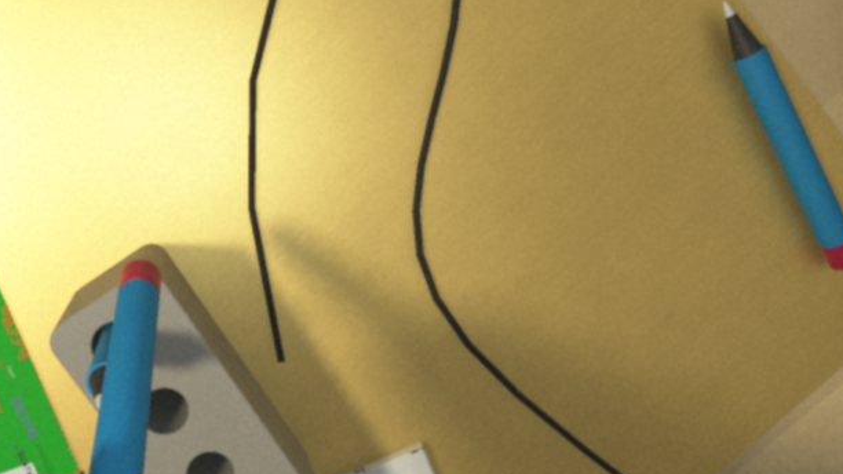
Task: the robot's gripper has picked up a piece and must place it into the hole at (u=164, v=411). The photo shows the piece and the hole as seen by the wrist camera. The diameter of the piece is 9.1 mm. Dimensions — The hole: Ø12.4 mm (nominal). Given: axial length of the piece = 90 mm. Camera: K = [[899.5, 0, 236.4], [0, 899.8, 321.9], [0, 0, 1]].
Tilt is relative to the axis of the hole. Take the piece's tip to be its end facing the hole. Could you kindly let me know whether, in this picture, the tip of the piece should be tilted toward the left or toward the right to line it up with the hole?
The tip should be tilted toward the left.
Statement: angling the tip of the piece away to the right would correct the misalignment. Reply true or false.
false
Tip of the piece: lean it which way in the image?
Left
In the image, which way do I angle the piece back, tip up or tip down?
Tip down
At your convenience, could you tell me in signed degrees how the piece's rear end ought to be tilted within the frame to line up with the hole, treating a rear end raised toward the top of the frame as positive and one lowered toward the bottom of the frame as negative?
+21°
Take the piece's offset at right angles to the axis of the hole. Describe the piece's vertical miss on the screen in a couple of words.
Too far up
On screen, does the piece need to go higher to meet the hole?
No
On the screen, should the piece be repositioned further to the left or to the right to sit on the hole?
It should be repositioned further to the right.
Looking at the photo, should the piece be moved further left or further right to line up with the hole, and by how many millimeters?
Further right, 4.1 mm
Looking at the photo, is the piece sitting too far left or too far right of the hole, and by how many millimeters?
Too far left, 4.1 mm
